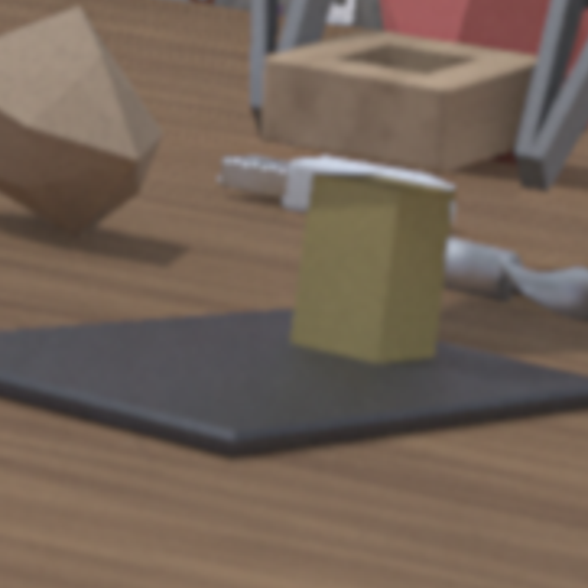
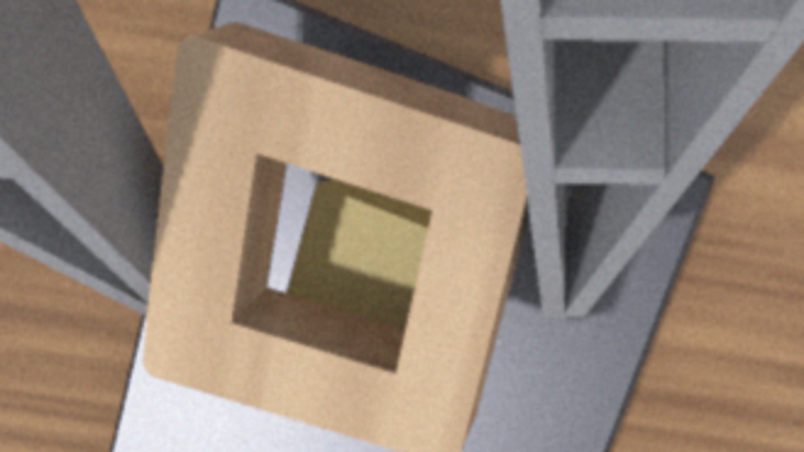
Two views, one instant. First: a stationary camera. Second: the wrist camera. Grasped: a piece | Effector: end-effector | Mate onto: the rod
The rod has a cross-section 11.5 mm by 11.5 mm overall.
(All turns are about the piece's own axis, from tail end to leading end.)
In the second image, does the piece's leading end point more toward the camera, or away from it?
Away
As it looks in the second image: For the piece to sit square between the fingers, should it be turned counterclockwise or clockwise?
Counterclockwise
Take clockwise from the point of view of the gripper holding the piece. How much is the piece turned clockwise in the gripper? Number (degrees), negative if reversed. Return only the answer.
16
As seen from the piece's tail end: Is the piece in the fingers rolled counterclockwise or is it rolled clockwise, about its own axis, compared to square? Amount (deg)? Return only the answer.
16° clockwise
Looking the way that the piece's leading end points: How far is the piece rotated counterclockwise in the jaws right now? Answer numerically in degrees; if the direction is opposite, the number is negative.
-16
